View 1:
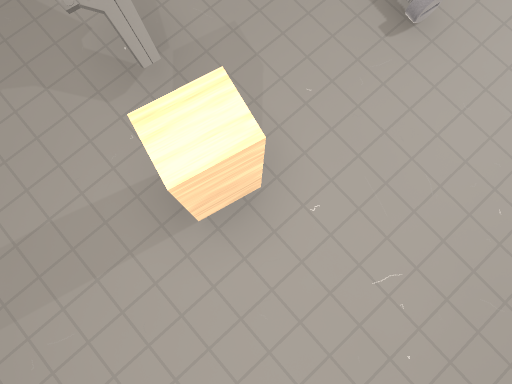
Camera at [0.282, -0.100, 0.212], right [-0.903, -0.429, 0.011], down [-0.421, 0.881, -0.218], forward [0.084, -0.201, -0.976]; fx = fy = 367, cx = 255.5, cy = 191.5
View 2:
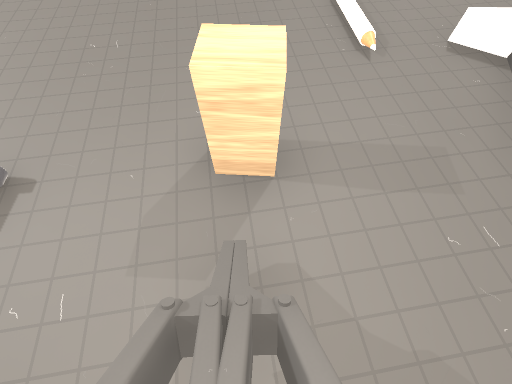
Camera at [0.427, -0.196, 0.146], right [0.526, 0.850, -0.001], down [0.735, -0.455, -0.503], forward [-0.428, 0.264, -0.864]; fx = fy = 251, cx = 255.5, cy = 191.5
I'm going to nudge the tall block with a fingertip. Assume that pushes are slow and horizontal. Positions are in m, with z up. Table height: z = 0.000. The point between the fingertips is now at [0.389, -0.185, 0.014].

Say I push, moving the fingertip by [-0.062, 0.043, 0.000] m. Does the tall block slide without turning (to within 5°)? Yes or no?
Yes

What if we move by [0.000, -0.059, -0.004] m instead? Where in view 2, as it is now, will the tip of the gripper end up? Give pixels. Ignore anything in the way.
[128, 322]

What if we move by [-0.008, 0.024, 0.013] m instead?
[265, 212]

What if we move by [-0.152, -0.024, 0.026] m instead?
[91, 73]

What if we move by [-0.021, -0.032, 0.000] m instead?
[162, 254]

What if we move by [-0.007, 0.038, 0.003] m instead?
[287, 208]
